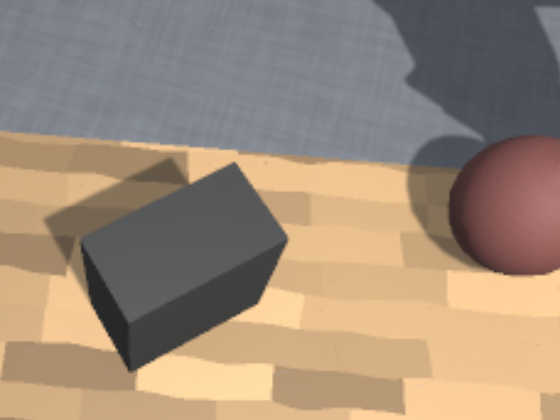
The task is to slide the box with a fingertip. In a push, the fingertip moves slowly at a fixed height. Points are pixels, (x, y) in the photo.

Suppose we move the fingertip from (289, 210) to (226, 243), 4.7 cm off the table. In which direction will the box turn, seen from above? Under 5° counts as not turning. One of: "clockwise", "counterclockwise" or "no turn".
no turn

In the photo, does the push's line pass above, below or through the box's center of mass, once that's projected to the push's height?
Through it
